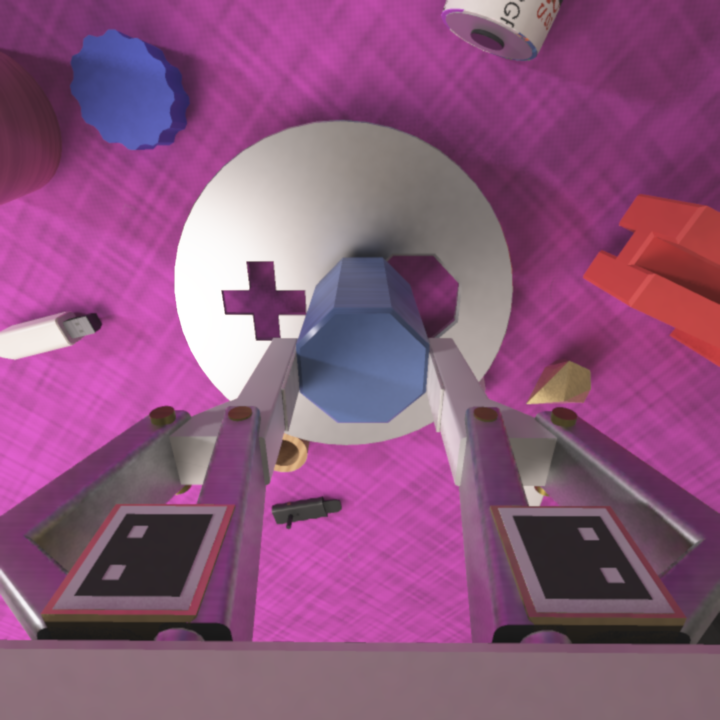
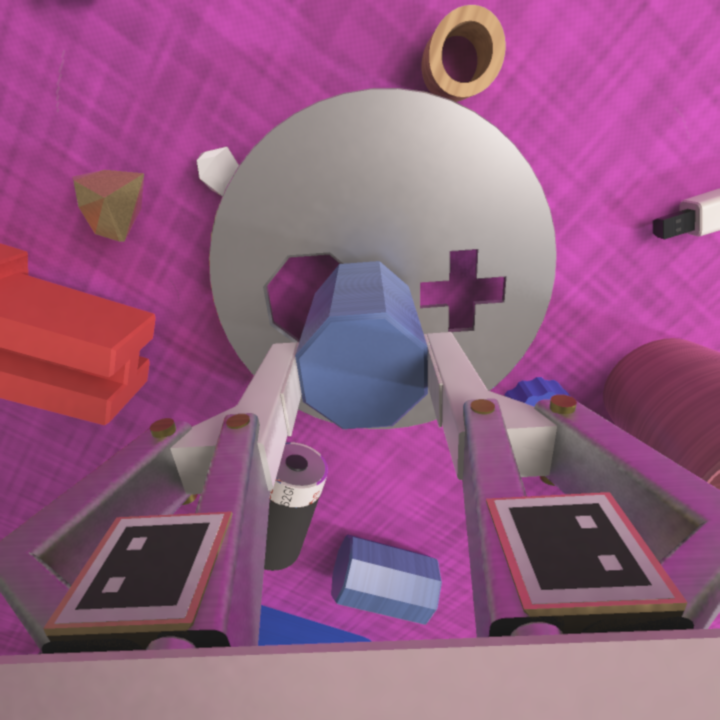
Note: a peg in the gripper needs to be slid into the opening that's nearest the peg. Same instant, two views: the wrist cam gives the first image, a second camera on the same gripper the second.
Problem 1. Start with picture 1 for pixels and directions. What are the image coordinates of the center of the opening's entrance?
(410,303)

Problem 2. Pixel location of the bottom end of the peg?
(362,302)

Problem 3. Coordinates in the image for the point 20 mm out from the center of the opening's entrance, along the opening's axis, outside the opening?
(416,321)

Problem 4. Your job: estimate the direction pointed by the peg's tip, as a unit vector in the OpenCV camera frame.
[0.01, -0.45, 0.89]

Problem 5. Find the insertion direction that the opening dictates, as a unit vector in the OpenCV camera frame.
[0.01, -0.45, 0.89]

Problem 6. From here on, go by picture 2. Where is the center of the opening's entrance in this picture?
(315,302)

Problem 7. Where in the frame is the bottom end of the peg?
(363,307)

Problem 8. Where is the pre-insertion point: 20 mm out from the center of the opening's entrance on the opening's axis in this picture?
(309,321)

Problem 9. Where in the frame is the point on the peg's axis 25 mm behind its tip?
(363,332)

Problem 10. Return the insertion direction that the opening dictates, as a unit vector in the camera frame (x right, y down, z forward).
[0.01, -0.45, 0.89]

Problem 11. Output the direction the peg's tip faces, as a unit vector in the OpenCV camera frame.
[0.01, -0.45, 0.89]

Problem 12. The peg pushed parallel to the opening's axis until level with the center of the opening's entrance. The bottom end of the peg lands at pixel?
(363,303)

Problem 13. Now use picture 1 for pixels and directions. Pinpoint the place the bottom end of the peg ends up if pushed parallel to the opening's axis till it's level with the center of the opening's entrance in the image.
(362,299)

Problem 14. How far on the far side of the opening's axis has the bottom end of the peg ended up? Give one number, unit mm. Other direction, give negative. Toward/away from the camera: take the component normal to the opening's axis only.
-4.7

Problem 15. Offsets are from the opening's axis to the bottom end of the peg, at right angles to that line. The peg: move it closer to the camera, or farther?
Farther

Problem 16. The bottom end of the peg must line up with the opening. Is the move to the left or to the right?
Right

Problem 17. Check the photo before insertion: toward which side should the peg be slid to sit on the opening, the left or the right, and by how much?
The right, 18.4 mm

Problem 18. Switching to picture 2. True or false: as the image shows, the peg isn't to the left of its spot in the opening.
True

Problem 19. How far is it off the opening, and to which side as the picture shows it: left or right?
18.7 mm to the right
